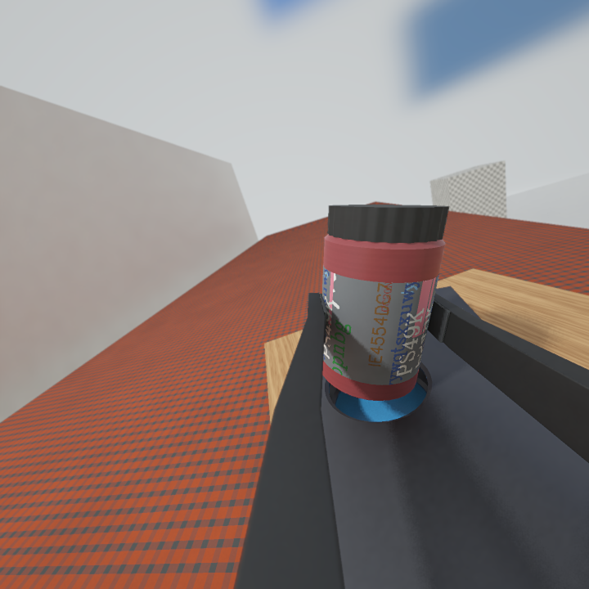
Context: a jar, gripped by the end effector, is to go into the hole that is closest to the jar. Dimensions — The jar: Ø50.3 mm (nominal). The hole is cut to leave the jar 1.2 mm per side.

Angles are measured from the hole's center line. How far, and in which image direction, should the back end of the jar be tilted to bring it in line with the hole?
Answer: 17° to the left

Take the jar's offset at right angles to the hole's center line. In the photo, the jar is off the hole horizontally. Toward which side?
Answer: The left side

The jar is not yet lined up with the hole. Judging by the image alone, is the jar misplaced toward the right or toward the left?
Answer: Toward the left

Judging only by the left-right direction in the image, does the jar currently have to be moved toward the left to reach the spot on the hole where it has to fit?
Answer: No
